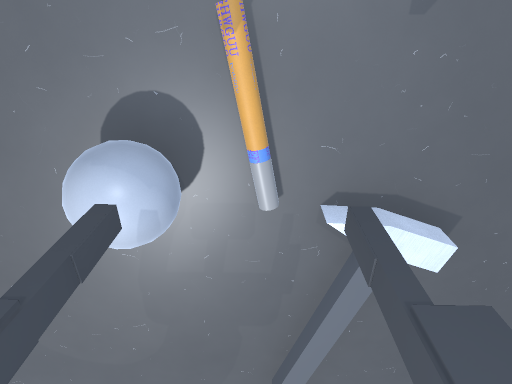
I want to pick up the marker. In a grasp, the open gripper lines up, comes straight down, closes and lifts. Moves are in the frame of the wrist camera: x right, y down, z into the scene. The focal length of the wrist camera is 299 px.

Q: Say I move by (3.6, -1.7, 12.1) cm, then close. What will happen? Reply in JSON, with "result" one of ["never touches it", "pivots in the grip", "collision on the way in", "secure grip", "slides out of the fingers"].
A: {"result": "secure grip"}

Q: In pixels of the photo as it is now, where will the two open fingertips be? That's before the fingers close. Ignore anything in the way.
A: (237, 181) and (345, 182)

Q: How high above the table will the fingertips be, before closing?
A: 0.6 cm

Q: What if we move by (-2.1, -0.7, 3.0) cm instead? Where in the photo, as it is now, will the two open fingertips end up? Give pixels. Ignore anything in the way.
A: (103, 195) and (280, 197)

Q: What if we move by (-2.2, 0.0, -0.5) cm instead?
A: (49, 217) and (285, 220)

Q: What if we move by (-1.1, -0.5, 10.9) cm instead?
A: (173, 197) and (286, 198)

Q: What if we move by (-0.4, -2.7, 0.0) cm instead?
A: (109, 143) and (335, 145)

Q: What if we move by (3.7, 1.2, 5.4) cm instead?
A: (231, 229) and (383, 231)

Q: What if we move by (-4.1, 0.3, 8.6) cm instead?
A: (116, 210) and (242, 212)
